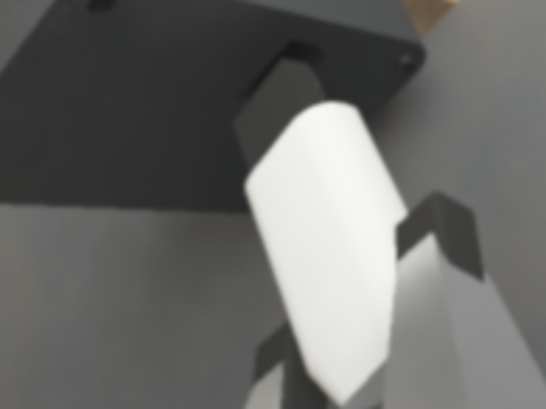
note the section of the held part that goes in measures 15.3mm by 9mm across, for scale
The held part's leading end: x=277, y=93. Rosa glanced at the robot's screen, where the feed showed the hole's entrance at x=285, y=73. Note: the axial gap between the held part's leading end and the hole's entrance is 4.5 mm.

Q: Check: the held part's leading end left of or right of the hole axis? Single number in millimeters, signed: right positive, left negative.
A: -2.4

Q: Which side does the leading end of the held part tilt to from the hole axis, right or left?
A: Left

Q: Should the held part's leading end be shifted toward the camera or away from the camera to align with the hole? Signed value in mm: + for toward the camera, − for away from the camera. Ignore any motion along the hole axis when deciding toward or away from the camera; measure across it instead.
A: -2.2

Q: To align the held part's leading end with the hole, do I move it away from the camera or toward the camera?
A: Away
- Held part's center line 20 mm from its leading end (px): x=320, y=196
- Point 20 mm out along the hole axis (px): x=319, y=177
